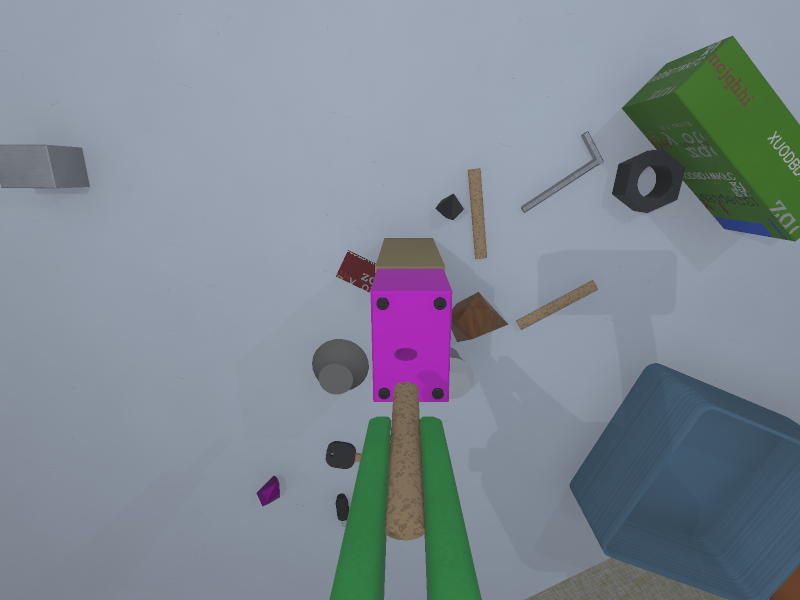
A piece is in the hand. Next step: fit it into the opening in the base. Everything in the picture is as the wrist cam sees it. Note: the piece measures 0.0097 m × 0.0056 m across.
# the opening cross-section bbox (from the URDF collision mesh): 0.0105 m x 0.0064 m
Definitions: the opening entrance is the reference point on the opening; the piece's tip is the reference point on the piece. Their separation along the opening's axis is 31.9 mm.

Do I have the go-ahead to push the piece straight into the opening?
Yes. It's lined up and straight, so push it straight in.
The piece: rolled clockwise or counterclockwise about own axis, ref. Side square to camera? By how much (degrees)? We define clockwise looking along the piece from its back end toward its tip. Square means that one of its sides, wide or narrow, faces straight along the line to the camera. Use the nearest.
0°
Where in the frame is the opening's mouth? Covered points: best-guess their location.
(405, 355)
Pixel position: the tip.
(406, 388)
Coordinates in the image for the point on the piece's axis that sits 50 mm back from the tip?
(405, 476)
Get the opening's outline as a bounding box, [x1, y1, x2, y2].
[394, 348, 416, 361]
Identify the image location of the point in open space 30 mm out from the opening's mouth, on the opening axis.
(406, 386)
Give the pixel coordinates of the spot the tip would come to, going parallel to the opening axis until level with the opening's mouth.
(405, 355)
